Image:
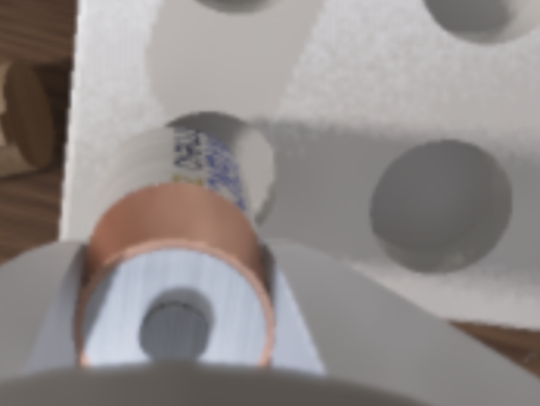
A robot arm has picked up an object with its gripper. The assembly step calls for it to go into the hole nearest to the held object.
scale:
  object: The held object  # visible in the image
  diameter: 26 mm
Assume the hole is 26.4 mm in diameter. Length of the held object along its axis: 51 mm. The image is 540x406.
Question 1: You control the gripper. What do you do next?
Tilt the object's rear end 2° towards the camera, pivoting on its leading end. Shift the object 6.2 mm right and 0.9 mm away from the camera. Then slide it straight in.
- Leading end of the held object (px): [173, 198]
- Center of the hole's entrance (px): [207, 182]
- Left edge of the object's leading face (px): [98, 202]
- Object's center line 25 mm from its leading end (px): [173, 255]
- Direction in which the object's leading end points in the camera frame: [0.00, -0.40, 0.92]
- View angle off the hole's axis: 17°
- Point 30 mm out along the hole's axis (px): [213, 238]
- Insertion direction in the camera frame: [0.00, -0.36, 0.93]
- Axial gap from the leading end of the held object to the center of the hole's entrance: 11.5 mm
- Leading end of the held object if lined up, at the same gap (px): [209, 201]
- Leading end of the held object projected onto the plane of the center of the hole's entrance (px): [173, 179]
